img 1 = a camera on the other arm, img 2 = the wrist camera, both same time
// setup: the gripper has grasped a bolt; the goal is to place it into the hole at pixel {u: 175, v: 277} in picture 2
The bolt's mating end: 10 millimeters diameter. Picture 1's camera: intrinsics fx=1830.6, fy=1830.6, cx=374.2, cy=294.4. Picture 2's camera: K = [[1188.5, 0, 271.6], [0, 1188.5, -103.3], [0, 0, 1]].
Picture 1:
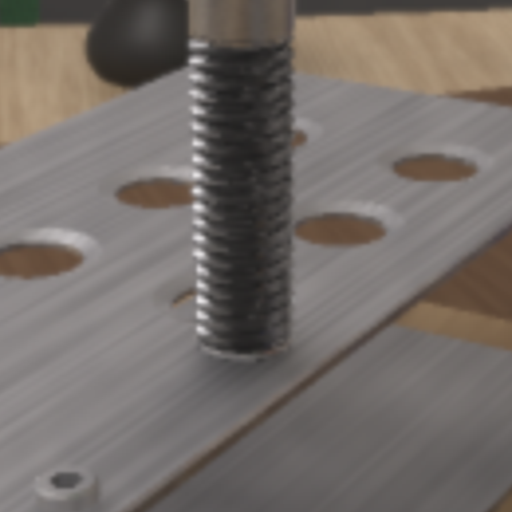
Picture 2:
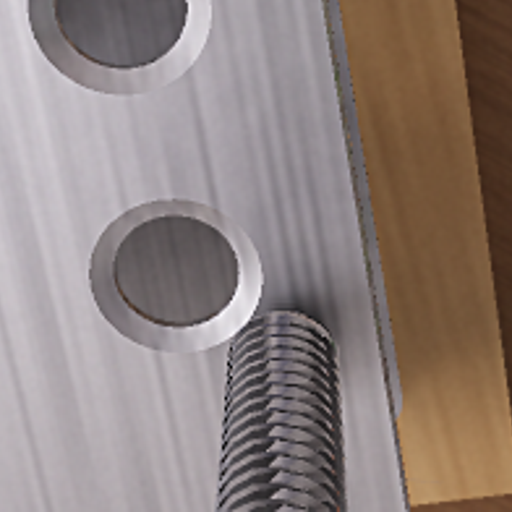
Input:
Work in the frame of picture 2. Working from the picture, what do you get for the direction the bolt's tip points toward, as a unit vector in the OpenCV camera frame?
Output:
[0.02, -0.25, 0.97]
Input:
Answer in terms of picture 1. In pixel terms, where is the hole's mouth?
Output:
(224, 296)
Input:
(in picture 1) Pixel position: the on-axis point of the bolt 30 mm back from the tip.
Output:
(241, 45)
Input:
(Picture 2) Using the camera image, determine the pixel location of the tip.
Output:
(283, 356)
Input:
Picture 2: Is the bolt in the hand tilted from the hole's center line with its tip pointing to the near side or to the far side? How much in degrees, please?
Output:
0°
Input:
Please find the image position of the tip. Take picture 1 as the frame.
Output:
(244, 341)
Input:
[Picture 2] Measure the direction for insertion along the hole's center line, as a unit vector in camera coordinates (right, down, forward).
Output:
[0.02, -0.25, 0.97]
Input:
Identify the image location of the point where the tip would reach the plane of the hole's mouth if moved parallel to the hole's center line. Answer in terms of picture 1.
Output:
(244, 343)
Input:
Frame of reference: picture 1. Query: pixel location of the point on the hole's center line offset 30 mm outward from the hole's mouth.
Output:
(218, 15)
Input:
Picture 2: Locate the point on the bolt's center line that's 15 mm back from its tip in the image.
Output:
(281, 479)
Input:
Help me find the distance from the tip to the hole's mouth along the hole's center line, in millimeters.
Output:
0.2 mm
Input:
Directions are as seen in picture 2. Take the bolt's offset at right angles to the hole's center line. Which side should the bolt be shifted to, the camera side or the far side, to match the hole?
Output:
The camera side, 6.7 mm.
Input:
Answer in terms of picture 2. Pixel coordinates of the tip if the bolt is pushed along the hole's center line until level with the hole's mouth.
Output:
(283, 355)
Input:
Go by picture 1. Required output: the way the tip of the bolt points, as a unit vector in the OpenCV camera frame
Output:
[-0.02, 0.92, 0.39]
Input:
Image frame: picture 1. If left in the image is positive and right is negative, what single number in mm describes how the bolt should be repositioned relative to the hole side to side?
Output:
+1.9 mm
